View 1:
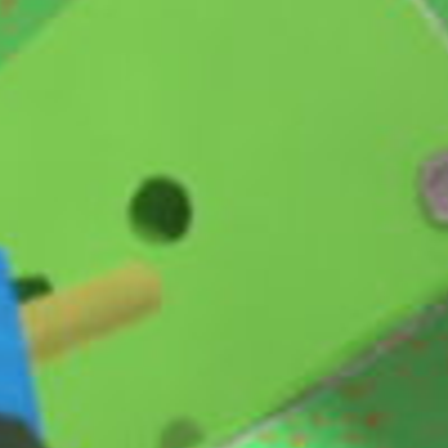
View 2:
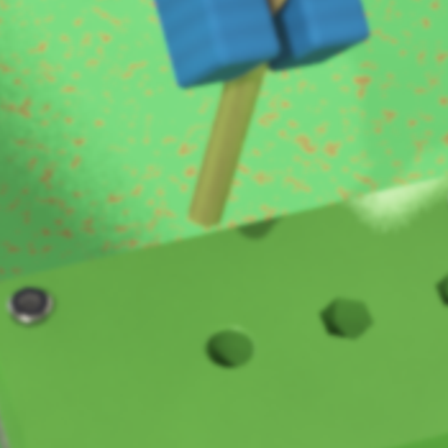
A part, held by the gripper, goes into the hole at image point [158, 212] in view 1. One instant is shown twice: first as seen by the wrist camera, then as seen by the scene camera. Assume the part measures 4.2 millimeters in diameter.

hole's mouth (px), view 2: (230, 346)
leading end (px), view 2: (204, 217)
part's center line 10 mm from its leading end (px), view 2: (222, 153)
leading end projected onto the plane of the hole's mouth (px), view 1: (215, 282)
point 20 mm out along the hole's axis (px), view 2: (233, 242)

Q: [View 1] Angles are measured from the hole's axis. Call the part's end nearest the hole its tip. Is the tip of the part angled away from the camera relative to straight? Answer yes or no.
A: no

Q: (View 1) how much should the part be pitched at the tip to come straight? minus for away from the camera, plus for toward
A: -9.2°
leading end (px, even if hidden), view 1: (140, 289)
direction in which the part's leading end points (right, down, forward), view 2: [-0.22, 0.66, 0.72]

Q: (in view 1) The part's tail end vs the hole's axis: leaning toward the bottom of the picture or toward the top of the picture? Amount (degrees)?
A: 11.0° down

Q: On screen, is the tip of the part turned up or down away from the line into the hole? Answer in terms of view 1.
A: up
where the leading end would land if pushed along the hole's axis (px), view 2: (202, 301)
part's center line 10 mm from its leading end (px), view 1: (60, 324)

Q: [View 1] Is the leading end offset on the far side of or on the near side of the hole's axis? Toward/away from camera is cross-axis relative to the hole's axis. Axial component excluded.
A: near side

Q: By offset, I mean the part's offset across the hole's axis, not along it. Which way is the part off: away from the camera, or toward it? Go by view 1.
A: toward
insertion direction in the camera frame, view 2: [-0.01, 0.56, 0.83]
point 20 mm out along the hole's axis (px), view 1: (50, 207)

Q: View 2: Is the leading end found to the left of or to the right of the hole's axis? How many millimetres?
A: 3 mm left

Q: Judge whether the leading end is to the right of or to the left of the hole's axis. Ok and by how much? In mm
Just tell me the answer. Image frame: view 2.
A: 3 mm left
